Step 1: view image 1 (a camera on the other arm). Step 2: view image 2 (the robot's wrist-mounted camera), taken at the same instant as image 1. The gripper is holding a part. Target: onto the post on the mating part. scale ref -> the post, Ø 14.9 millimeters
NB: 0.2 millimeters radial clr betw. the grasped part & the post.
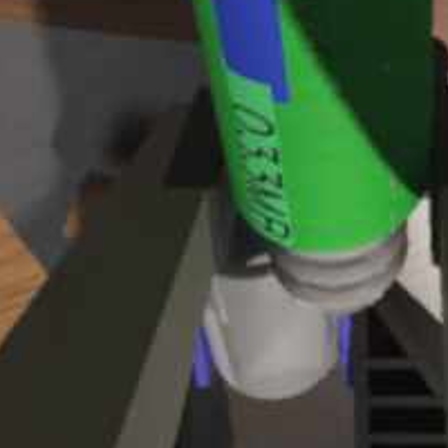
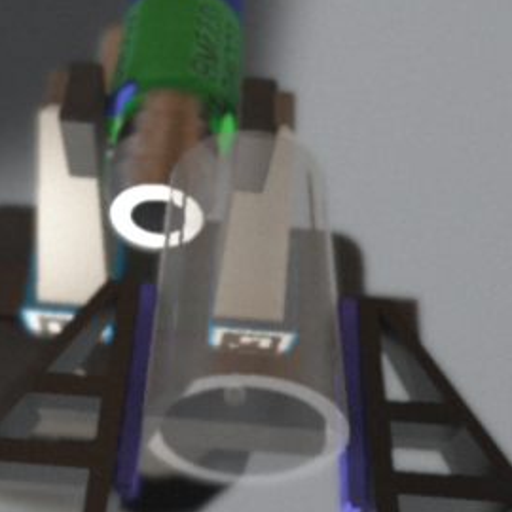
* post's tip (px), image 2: (157, 217)
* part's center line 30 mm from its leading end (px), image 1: (278, 328)
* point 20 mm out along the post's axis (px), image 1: (349, 355)
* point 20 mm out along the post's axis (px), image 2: (137, 358)

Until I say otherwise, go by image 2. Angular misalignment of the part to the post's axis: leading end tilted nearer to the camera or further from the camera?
further

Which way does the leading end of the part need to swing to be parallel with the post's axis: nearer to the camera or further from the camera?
nearer

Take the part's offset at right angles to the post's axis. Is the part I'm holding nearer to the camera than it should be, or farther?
It's nearer than it should be.

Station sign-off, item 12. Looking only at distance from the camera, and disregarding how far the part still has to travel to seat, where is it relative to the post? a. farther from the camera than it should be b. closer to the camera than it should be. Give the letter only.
b
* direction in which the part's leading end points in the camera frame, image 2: [0.05, -0.61, 0.79]
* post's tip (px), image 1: (341, 264)
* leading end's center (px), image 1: (254, 205)
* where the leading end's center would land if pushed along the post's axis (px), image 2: (248, 177)
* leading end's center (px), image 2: (247, 187)
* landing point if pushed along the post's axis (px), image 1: (253, 197)
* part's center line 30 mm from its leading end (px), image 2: (244, 425)

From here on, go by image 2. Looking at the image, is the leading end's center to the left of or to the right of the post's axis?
right

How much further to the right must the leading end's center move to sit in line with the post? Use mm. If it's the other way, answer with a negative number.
-10.9

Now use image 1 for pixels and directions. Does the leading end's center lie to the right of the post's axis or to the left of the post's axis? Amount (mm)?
left, 8.7 mm

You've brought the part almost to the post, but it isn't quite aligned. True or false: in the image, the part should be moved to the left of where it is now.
False
